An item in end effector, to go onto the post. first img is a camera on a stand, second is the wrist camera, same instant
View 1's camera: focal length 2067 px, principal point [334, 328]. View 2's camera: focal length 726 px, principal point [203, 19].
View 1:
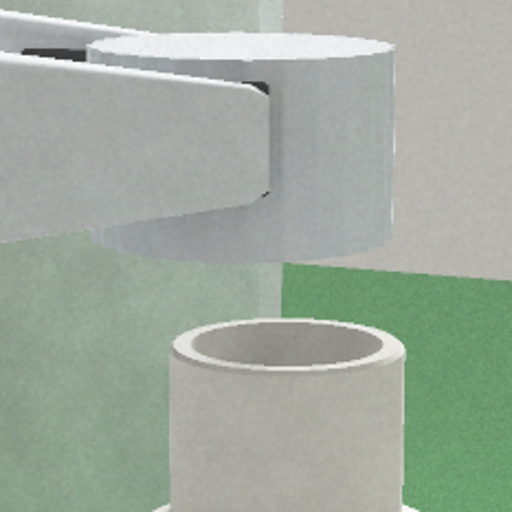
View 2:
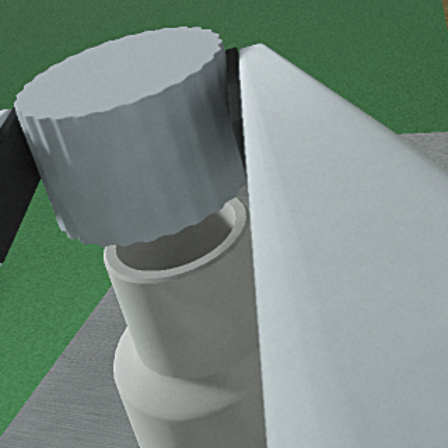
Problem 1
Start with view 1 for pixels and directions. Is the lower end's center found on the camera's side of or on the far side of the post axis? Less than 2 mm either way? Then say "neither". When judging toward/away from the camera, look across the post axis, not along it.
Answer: neither
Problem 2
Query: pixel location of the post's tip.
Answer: [286, 343]
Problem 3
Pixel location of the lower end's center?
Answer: [242, 234]
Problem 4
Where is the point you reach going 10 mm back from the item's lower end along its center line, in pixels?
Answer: [242, 132]
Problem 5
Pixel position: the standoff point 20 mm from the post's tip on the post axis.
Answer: [287, 142]
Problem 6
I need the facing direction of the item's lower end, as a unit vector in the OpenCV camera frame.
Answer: [-0.01, 0.98, 0.22]
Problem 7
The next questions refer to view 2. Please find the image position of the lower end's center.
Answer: [156, 182]
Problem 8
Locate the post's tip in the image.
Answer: [175, 230]
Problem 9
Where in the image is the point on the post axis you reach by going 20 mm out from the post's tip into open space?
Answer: [138, 115]
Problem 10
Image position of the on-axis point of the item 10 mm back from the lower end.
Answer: [136, 121]
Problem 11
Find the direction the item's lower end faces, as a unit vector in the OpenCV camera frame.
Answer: [0.27, 0.92, 0.27]
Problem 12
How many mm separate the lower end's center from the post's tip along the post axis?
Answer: 11 mm
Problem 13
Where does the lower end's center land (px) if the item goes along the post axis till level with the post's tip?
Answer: [177, 246]
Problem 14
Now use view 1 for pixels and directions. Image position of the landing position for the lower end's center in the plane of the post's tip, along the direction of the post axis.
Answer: [242, 344]
